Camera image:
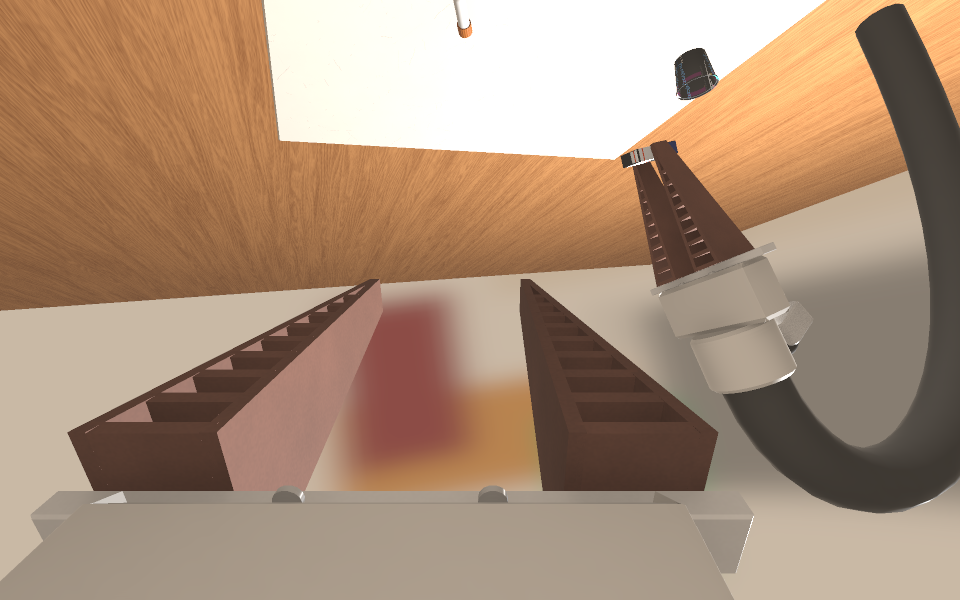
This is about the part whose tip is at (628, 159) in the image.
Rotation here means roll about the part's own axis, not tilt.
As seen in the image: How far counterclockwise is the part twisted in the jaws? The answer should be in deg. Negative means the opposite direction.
-15

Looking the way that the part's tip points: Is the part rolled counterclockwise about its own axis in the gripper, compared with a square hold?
Yes

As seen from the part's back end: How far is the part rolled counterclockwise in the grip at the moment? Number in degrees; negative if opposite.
+15
